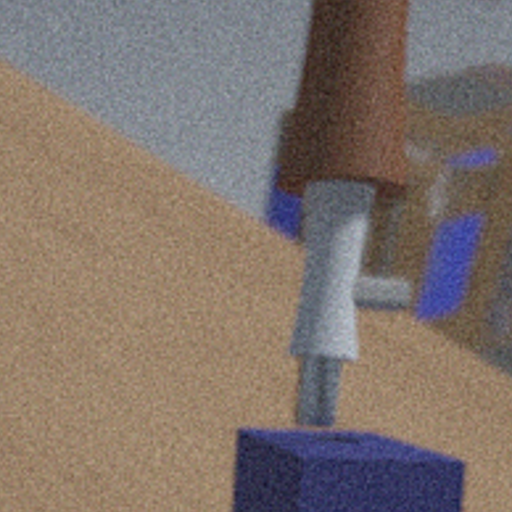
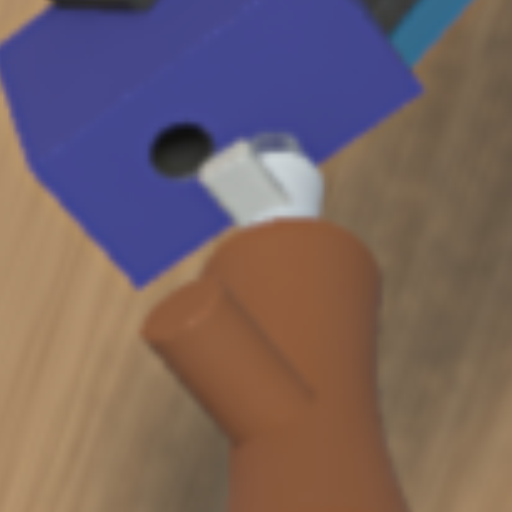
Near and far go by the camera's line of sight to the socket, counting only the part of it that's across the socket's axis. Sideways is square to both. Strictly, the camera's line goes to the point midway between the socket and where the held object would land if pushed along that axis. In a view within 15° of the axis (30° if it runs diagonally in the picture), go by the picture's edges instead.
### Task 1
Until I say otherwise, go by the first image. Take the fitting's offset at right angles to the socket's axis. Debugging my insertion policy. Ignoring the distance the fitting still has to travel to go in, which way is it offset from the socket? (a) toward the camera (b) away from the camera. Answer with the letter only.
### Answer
a
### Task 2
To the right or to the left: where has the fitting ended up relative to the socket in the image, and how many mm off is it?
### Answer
To the left, 2.1 mm
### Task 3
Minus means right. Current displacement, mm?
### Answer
2.1 mm
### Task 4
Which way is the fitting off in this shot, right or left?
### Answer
It's off to the left.
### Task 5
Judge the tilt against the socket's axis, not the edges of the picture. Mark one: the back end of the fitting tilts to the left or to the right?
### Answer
right
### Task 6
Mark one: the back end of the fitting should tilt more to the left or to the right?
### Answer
left
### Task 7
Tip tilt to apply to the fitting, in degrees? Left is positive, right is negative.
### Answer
-2.3°
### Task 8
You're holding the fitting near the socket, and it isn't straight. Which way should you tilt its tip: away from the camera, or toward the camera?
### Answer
away
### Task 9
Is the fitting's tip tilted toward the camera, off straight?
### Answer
Yes.
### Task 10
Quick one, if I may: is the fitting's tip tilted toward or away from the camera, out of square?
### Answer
Toward
